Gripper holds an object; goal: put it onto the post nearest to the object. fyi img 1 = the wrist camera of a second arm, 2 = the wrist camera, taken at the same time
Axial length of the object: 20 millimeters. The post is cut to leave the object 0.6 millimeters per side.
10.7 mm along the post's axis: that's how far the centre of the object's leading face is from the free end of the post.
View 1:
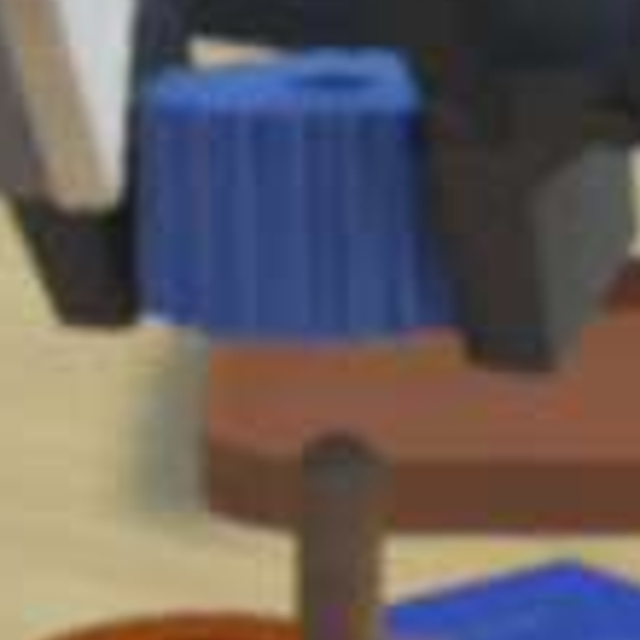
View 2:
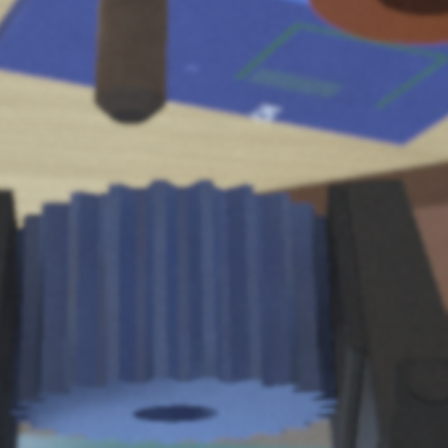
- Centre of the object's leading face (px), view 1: [332, 299]
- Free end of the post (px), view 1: [338, 438]
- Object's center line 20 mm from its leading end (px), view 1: [326, 85]
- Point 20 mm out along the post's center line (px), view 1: [337, 224]
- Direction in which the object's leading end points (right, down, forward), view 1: [0.01, 0.96, 0.27]
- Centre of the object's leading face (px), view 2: [173, 233]
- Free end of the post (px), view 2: [129, 117]
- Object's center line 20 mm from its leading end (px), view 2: [175, 410]
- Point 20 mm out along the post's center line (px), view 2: [123, 291]
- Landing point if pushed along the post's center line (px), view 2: [175, 145]
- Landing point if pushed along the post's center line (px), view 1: [333, 411]
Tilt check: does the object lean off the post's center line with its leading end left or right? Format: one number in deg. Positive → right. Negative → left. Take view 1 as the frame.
1
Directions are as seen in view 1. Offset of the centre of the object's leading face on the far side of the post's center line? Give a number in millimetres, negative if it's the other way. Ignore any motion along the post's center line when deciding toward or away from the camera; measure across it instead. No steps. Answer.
9.6
